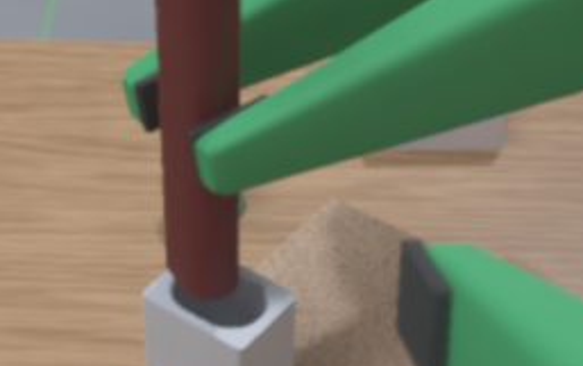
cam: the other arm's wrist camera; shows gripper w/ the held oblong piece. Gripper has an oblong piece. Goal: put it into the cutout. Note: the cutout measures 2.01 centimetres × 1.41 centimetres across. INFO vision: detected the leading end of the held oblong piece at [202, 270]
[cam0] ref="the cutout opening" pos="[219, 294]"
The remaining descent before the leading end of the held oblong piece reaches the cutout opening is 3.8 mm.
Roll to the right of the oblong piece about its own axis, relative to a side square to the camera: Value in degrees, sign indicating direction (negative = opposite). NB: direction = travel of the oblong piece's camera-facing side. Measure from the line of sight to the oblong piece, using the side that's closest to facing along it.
29
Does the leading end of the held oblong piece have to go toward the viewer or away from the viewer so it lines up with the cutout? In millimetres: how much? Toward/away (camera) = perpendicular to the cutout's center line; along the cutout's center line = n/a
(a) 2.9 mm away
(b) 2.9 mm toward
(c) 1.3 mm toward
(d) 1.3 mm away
b
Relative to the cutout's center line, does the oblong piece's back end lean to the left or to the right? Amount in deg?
0°
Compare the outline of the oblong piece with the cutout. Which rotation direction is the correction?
Counterclockwise
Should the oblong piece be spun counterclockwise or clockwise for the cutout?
Counterclockwise
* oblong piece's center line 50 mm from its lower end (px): [198, 59]
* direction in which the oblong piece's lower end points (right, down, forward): [0.04, 0.76, 0.64]
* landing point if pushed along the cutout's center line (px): [202, 284]
